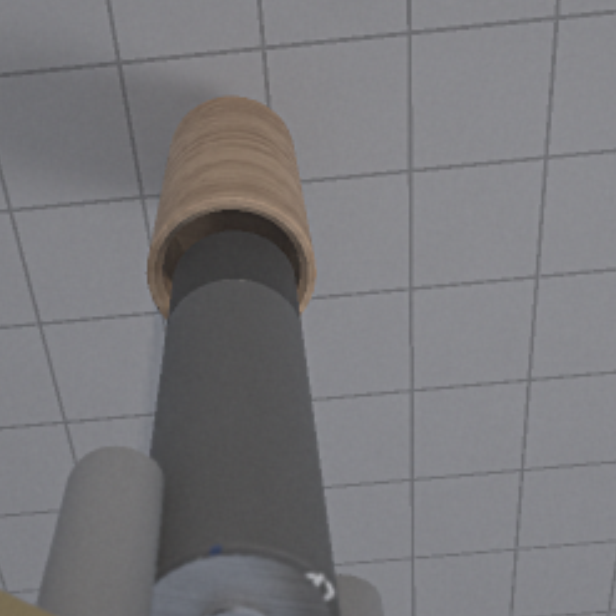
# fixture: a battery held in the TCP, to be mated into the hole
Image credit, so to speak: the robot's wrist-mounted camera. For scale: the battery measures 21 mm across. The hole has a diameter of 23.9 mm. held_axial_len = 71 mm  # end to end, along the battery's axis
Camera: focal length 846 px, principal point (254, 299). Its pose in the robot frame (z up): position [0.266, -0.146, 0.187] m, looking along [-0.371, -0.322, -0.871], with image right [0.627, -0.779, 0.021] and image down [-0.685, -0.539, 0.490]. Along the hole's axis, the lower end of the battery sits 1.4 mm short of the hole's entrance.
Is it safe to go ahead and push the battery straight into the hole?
Yes. It's lined up and straight, so guide it straight in.
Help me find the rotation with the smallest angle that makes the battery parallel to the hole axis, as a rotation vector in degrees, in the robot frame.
[0, 0, 0]
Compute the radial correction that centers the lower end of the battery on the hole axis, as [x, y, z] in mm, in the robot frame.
[0.5, 1.0, 0.0]
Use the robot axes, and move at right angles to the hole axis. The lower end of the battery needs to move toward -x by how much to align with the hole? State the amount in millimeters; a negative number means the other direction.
-1
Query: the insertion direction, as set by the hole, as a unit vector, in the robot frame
[0.00, 0.00, -1.00]
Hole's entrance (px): (231, 276)
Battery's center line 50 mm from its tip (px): (234, 485)
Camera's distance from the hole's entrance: 14.5 cm
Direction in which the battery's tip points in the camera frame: [-0.02, -0.49, 0.87]
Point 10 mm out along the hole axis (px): (231, 305)
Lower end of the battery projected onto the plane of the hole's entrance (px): (234, 281)
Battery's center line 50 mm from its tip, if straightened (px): (234, 485)
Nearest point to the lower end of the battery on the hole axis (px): (231, 280)
